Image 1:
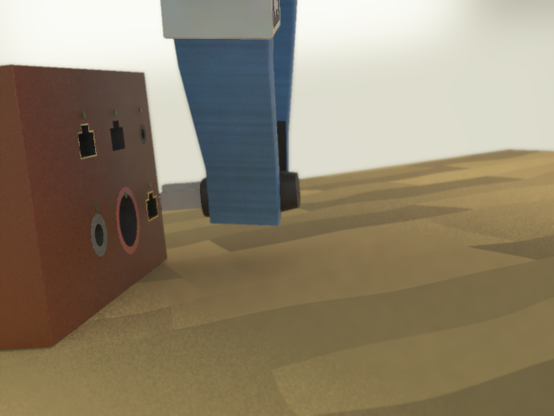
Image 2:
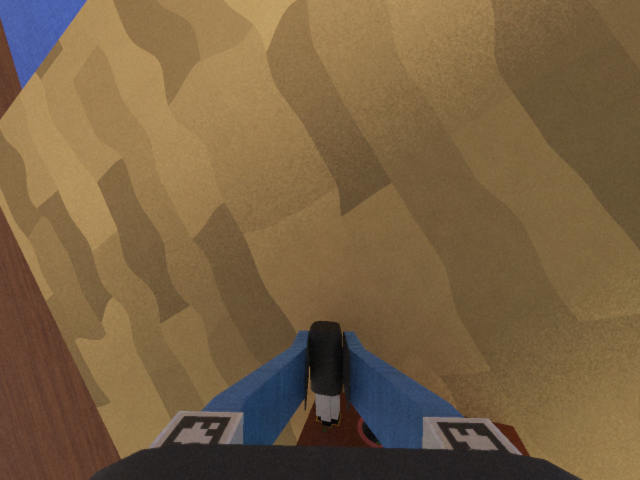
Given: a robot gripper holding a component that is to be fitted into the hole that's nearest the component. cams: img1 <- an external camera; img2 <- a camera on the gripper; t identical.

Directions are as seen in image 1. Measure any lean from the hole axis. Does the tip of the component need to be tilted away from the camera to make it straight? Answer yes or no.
yes

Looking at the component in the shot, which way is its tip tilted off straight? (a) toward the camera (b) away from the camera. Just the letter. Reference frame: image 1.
a

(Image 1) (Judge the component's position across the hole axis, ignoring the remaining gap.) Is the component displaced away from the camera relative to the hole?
No
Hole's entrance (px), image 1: (152, 208)
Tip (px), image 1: (164, 199)
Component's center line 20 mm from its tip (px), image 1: (218, 195)
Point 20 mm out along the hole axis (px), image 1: (205, 203)
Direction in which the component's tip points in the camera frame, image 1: [-0.99, 0.07, 0.12]
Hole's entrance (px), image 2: (328, 417)
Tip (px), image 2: (328, 413)
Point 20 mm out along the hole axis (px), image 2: (328, 383)
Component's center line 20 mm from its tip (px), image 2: (327, 377)
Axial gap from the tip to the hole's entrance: 5.1 mm
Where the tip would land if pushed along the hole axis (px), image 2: (328, 421)
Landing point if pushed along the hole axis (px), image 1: (150, 200)

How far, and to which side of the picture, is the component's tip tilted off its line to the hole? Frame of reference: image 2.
1.6° to the right

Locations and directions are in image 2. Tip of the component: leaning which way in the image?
Right
